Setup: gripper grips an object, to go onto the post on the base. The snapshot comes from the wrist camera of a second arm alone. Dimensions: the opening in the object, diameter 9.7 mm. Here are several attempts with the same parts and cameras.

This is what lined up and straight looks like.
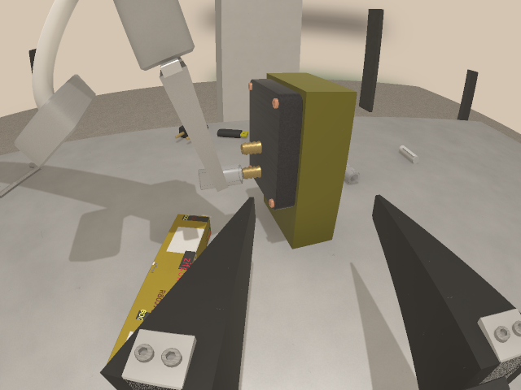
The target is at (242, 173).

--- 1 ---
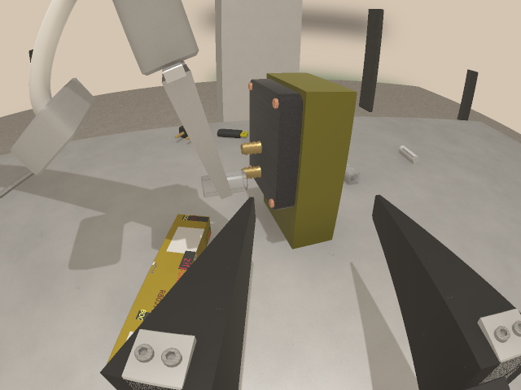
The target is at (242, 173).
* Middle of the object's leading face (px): (245, 180)
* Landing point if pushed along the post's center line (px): (245, 180)

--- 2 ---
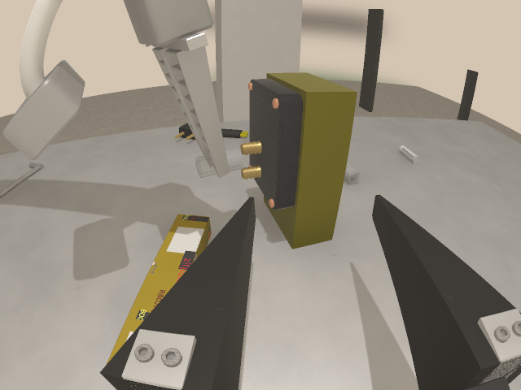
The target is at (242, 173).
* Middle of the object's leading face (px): (238, 158)
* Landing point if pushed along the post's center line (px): (240, 158)

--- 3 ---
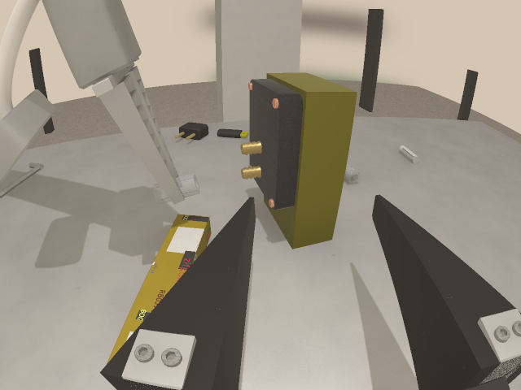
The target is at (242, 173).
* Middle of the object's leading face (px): (196, 183)
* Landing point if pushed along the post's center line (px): (243, 176)

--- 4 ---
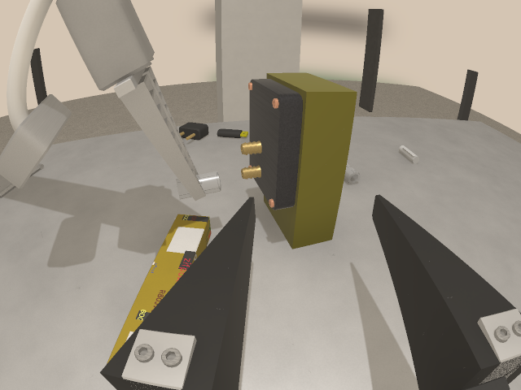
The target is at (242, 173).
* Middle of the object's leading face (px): (218, 181)
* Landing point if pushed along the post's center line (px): (242, 177)

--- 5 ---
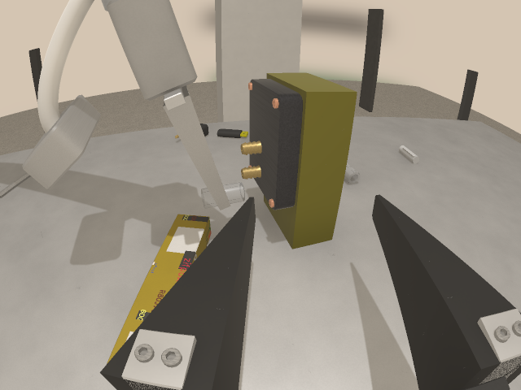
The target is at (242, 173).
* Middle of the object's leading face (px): (242, 191)
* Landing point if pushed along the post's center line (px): (242, 191)

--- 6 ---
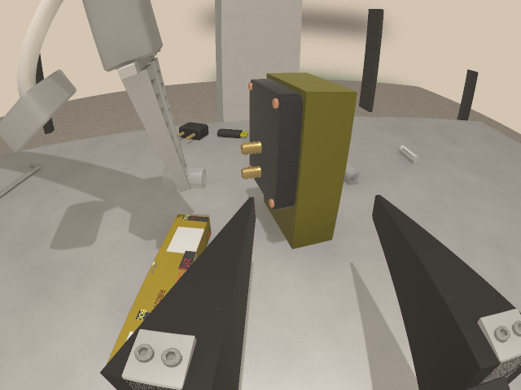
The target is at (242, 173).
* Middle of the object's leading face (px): (204, 178)
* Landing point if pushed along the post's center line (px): (240, 173)
